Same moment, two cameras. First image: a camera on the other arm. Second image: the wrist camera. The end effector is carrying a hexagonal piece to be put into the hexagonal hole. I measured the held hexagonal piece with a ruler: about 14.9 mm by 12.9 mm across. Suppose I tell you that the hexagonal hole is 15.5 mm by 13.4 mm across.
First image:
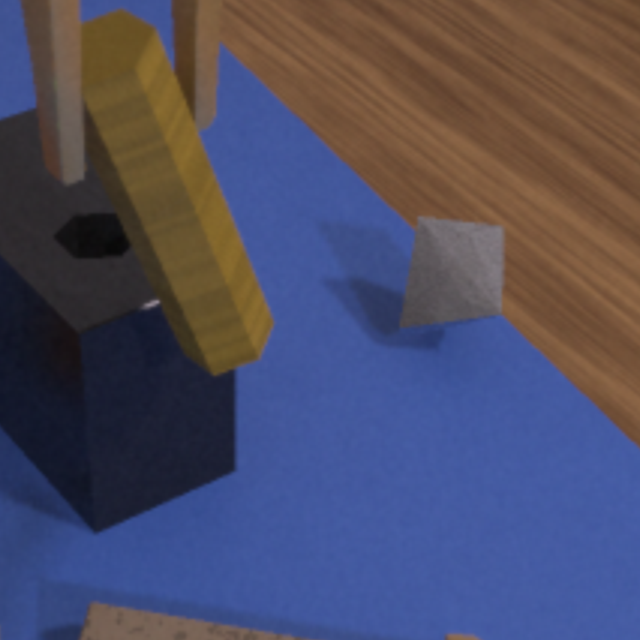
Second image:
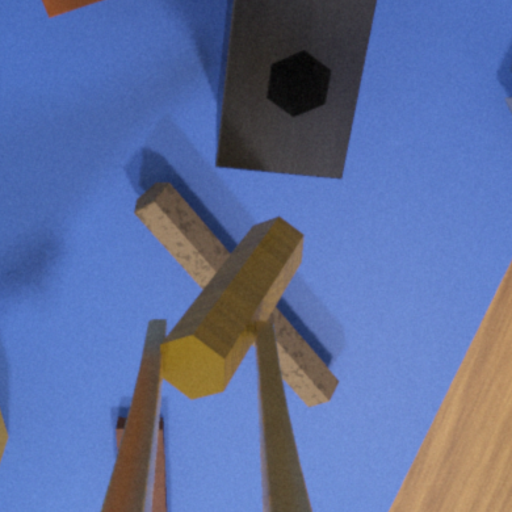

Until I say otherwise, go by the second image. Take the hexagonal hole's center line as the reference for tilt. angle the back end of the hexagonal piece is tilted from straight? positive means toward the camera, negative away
+7°
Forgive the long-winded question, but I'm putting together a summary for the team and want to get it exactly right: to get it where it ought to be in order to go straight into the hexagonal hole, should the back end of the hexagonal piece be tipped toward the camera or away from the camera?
Away
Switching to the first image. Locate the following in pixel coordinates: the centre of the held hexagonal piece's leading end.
[229, 338]
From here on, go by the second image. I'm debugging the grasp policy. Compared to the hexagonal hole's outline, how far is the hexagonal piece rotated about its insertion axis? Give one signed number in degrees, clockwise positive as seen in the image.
-5°
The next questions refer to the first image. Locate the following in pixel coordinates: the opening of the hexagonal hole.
[98, 235]
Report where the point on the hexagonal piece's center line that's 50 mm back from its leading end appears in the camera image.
[119, 89]
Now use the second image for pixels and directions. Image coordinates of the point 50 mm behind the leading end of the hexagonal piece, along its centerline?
[204, 349]
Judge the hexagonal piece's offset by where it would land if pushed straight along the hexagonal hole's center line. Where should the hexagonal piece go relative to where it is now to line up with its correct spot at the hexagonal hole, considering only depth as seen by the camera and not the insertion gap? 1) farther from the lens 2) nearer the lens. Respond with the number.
2
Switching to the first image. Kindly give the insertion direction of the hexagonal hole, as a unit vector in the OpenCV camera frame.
[0.00, 0.70, 0.71]
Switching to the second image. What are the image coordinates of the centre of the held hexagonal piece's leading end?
[277, 243]
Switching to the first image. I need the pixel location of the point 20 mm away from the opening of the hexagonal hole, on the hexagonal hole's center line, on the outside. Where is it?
[91, 129]
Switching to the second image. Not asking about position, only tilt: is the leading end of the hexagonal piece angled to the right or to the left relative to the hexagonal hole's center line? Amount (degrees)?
Right, 19°
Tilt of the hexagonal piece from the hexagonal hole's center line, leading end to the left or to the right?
Right
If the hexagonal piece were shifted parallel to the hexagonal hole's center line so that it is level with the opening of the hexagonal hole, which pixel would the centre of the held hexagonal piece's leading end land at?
[276, 238]
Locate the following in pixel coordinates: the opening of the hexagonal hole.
[298, 84]
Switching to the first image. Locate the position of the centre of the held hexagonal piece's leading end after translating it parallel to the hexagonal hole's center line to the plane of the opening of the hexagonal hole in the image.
[229, 350]
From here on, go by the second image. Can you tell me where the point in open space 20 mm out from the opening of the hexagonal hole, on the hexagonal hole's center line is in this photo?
[306, 115]
